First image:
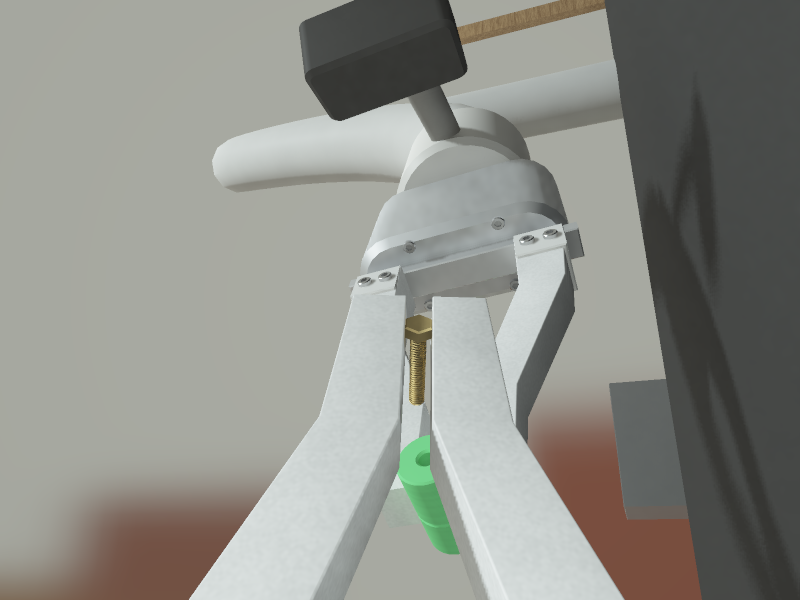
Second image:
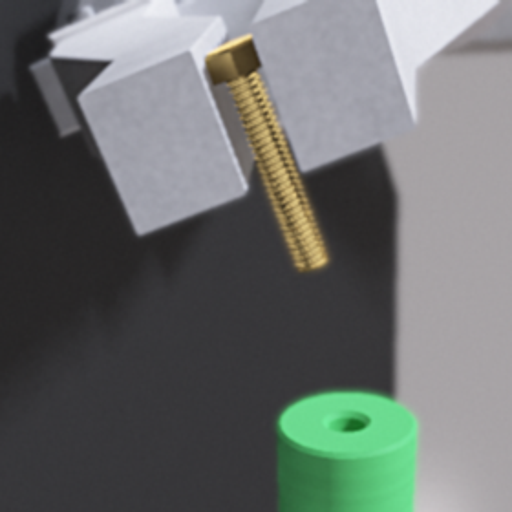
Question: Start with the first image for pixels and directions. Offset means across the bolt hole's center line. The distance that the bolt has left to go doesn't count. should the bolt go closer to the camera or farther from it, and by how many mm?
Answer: farther from the camera, 0.9 mm
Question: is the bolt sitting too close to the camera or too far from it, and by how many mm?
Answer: too close to the camera, 0.9 mm
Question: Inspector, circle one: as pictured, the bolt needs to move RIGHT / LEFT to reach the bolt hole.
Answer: Left
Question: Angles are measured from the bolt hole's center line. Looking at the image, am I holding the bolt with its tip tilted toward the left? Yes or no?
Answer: Yes
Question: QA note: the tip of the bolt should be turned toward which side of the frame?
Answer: Right
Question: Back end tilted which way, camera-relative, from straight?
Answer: Toward the camera.
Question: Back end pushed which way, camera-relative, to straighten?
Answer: Away from the camera.
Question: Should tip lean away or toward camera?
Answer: toward
